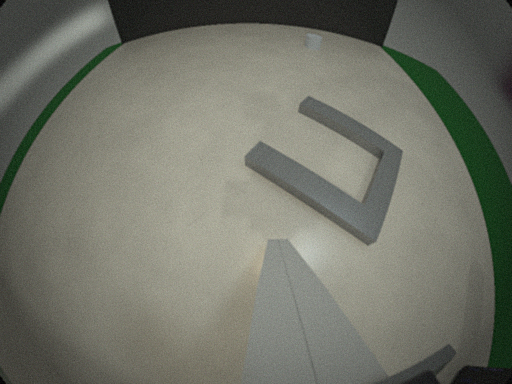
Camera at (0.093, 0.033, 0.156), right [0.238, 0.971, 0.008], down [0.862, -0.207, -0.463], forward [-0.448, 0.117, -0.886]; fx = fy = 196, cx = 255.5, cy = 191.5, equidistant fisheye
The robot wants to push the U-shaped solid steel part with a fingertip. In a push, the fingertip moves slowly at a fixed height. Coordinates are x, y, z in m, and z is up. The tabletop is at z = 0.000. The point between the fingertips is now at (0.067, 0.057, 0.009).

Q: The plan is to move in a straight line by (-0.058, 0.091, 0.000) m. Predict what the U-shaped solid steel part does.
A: It slides along with almost no turn.

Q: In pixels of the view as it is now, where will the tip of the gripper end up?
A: (346, 164)
